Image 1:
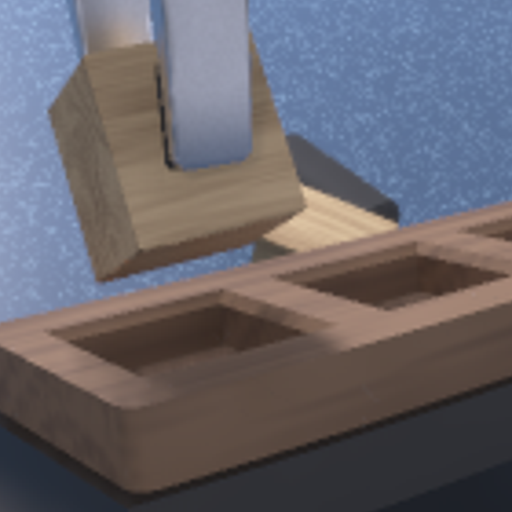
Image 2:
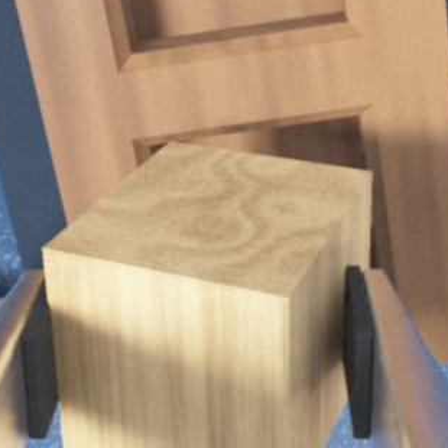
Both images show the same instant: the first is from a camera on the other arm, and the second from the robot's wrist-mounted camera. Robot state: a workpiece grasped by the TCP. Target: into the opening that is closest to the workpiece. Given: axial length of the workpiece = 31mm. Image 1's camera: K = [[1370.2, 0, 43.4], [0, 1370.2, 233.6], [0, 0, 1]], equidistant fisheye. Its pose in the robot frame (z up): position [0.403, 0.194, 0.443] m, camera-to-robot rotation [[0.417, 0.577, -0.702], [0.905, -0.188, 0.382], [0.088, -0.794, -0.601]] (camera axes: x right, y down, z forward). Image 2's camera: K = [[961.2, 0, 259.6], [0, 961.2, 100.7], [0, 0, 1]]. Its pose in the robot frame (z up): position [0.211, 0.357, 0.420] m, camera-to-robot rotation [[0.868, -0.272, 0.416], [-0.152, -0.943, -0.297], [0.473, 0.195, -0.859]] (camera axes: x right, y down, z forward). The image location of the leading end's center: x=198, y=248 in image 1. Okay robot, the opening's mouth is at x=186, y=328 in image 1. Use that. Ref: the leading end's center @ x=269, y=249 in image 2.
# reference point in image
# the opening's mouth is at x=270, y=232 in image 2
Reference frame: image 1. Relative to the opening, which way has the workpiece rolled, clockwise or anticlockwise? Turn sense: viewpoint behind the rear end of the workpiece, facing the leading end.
clockwise

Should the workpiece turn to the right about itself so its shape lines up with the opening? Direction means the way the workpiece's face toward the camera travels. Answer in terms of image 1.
yes

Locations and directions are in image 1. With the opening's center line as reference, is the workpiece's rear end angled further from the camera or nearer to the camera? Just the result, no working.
further

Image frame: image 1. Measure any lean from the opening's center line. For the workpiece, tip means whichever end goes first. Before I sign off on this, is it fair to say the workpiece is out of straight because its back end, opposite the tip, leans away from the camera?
Yes

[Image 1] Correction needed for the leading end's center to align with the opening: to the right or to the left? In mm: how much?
3.2 mm left

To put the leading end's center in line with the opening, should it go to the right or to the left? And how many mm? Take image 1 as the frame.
3.2 mm left

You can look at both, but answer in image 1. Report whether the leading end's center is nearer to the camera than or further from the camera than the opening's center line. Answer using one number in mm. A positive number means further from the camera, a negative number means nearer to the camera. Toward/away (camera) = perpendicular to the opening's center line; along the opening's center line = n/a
1.5

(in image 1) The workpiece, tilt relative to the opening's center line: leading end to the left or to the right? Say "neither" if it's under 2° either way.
right
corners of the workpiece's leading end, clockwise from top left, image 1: x=100, y=283, x=142, y=251, x=304, y=210, x=246, y=246
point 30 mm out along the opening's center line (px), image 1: x=167, y=145
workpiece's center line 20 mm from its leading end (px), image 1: x=163, y=131
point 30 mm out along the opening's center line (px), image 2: x=272, y=340
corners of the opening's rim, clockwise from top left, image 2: x=147, y=150, x=361, y=119, x=386, y=310, x=185, y=337
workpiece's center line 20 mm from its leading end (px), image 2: x=208, y=329
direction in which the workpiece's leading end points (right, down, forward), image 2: [0.37, -0.34, 0.87]
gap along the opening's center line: 12.7 mm
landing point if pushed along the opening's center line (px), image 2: x=268, y=210
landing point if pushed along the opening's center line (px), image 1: x=206, y=324

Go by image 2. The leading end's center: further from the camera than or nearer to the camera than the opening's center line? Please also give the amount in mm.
3.5 mm nearer

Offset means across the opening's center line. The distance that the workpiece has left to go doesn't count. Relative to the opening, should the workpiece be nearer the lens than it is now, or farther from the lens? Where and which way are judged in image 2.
Farther
